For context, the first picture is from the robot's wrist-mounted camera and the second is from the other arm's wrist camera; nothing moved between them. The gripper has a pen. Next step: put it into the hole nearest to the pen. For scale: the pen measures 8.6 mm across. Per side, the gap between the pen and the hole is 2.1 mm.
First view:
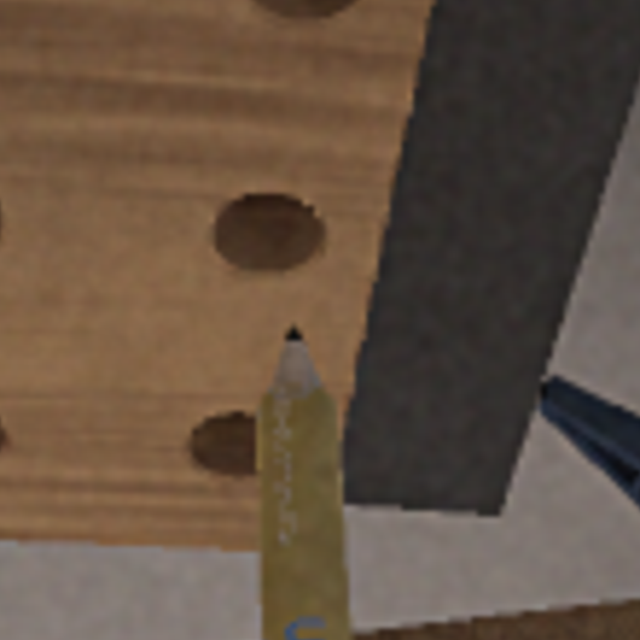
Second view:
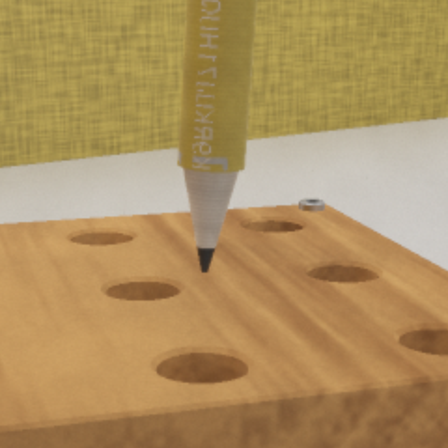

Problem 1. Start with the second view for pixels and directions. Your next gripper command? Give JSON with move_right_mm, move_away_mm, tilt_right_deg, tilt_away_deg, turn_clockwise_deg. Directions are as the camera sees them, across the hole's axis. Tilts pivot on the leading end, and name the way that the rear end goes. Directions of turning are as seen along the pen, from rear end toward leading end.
{"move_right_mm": -0.3, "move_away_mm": 3.1, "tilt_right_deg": -3, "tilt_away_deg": 0, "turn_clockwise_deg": 0}
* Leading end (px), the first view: (293, 327)
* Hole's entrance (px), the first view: (266, 238)
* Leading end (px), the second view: (204, 271)
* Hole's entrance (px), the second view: (202, 363)
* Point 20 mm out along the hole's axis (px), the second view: (202, 222)
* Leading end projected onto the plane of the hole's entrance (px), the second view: (204, 372)
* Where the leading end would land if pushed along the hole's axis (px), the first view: (292, 243)
